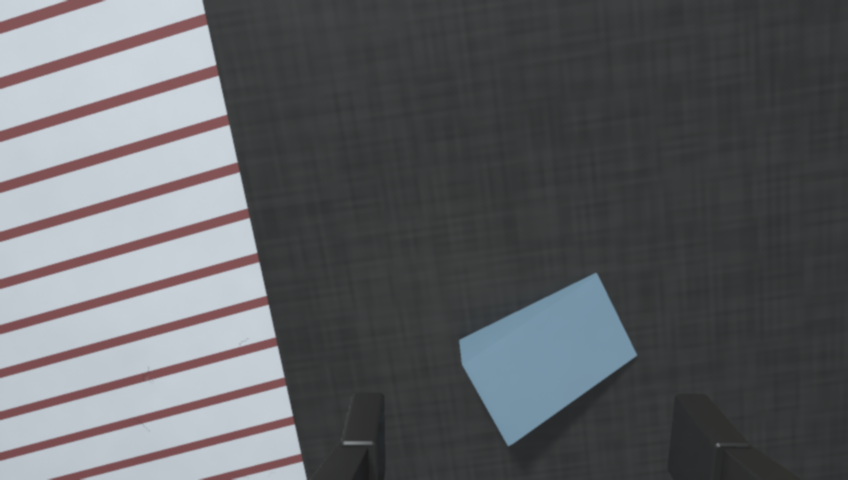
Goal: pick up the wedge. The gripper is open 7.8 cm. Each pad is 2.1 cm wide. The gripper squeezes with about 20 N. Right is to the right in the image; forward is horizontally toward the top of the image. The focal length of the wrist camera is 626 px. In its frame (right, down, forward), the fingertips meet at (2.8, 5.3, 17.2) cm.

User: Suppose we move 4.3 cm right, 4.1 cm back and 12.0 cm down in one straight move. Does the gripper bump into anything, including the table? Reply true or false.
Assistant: true
